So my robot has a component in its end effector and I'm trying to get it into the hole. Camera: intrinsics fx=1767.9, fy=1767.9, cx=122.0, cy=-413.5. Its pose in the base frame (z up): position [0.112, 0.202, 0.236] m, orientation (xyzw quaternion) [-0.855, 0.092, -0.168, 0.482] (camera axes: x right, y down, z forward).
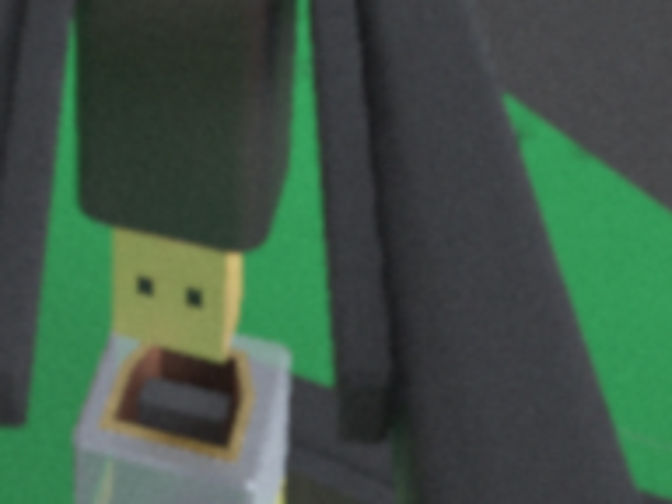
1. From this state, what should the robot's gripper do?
It's lined up and straight, so slide it straight in.
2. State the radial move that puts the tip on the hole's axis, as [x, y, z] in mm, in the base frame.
[0.3, 0.0, 0.0]
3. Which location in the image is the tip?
(182, 310)
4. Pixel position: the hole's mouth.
(184, 391)
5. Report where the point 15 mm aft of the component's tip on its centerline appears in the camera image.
(185, 152)
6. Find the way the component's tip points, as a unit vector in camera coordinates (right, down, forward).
[0.00, 0.90, 0.43]
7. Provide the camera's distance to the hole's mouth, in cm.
14.5 cm
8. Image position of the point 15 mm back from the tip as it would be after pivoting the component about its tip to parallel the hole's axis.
(185, 152)
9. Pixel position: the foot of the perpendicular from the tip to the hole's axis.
(185, 309)
